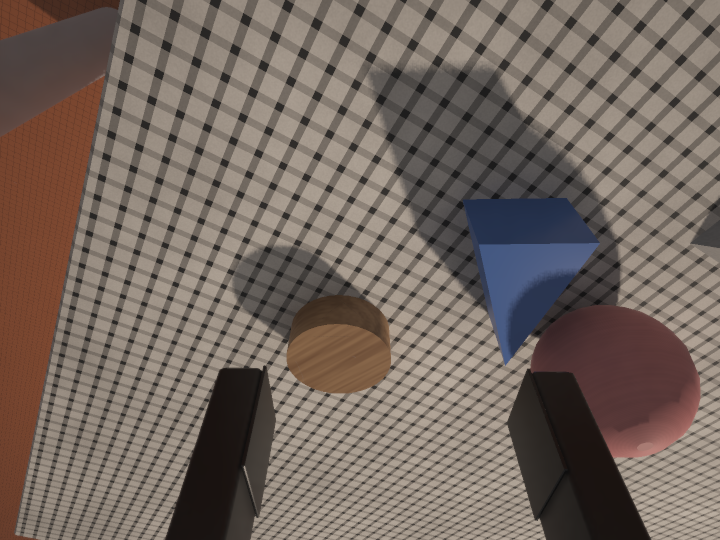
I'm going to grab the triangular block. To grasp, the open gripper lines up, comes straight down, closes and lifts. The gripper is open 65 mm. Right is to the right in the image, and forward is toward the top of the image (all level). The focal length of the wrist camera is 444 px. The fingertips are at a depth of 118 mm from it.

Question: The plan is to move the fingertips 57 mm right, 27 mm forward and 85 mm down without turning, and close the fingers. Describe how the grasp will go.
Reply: The fingers miss it, and close on air.

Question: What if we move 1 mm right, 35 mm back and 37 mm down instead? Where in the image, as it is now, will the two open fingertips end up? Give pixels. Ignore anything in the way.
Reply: (301, 369) and (472, 371)

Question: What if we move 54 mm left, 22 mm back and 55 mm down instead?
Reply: (165, 311) and (329, 313)

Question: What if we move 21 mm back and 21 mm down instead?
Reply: (288, 379) and (483, 381)
